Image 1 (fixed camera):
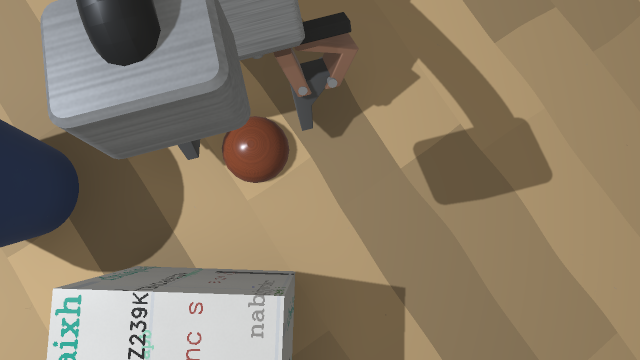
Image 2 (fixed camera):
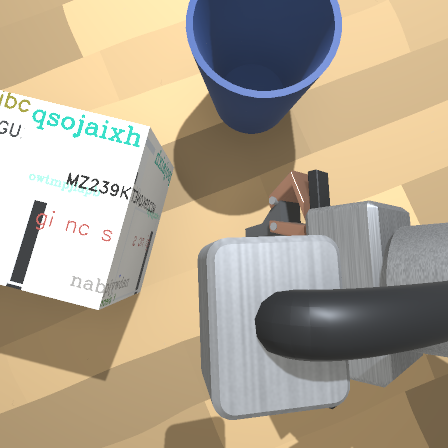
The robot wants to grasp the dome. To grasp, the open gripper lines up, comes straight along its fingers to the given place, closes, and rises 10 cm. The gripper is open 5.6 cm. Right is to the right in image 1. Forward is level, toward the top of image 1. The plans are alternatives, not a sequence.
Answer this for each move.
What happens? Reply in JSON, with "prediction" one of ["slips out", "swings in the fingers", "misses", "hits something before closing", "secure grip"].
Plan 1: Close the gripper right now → {"prediction": "slips out"}
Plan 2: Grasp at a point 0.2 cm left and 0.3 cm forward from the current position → {"prediction": "slips out"}
